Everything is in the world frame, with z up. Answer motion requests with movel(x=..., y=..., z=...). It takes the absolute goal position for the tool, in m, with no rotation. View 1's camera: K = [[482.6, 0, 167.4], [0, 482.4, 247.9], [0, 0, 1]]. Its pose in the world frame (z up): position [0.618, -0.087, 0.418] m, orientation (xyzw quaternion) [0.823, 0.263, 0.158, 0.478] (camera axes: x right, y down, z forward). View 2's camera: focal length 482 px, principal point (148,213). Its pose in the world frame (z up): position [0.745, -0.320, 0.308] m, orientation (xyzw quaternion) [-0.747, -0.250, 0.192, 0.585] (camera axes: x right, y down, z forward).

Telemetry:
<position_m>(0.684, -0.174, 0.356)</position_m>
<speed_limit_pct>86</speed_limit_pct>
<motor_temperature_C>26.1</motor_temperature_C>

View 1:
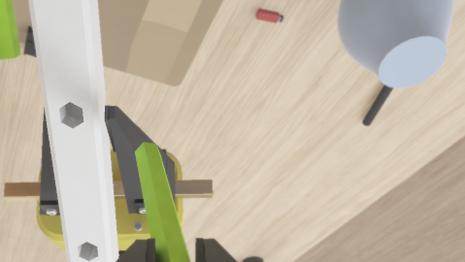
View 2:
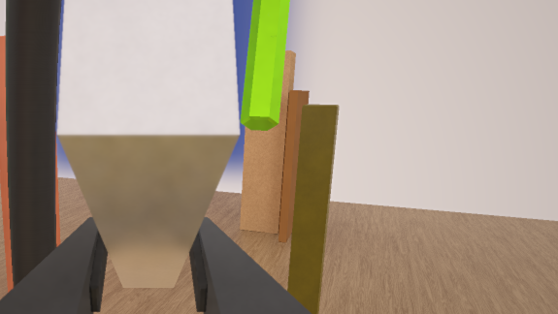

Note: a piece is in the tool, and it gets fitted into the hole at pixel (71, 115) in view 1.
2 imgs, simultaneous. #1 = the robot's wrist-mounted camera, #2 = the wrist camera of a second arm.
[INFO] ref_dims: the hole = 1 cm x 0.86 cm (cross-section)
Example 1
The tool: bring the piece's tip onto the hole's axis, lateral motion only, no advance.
movel(x=0.655, y=-0.183, z=0.350)
